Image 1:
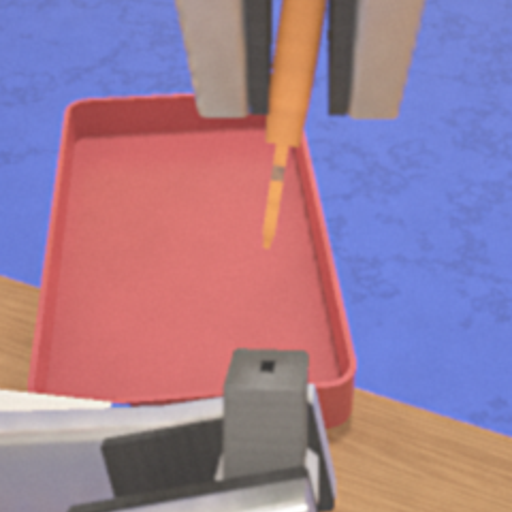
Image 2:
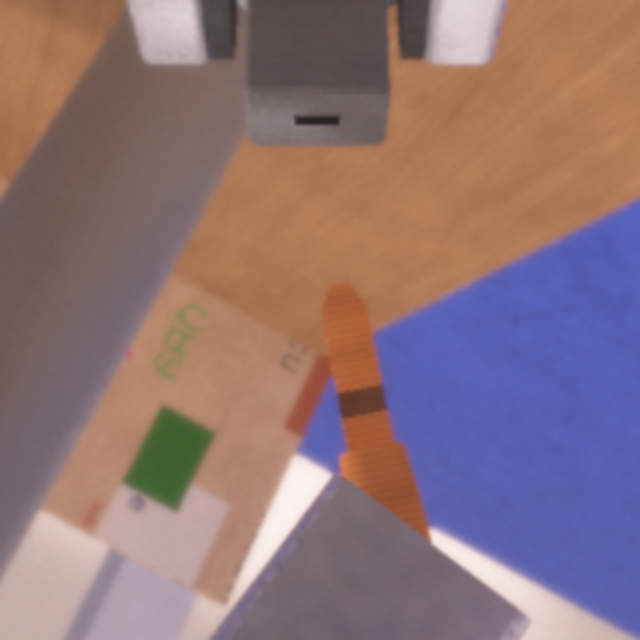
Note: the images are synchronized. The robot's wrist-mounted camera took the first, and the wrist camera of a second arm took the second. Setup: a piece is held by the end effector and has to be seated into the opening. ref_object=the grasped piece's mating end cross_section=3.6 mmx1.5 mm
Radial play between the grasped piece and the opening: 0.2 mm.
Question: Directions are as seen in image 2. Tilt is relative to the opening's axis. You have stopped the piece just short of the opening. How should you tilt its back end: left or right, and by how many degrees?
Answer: Left, 11°
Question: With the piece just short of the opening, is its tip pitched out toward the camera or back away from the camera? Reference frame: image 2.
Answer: Out toward the camera
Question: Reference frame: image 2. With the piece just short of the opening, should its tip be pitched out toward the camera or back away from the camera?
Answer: Back away from the camera
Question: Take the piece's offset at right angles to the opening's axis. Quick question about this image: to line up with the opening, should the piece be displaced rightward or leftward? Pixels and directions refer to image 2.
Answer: It should be displaced leftward.
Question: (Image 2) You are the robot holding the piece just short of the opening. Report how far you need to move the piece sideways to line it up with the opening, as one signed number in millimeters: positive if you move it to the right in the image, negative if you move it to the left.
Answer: -1.7 mm
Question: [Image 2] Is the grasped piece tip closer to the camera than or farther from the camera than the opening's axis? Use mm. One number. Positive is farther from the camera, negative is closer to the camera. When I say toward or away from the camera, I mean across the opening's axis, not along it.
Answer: -0.4
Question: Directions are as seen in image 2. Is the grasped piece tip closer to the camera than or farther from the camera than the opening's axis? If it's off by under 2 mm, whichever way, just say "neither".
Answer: neither
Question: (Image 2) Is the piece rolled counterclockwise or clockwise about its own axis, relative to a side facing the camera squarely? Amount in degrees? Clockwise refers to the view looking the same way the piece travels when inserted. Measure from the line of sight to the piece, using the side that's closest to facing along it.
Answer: Can't tell exactly from this view: probably between 21° clockwise and 8° counterclockwise. A closer look or another angle would help.
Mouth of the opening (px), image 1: [267, 366]
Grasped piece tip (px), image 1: [266, 247]
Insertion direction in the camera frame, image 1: [-0.01, 0.98, 0.20]
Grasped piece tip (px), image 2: [338, 284]
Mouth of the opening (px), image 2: [317, 120]
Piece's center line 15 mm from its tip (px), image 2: [377, 480]
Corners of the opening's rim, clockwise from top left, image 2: [294, 115], [340, 115], [339, 125], [294, 125]
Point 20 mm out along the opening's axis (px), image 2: [317, 350]
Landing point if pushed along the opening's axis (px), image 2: [337, 118]
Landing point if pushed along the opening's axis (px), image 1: [265, 360]
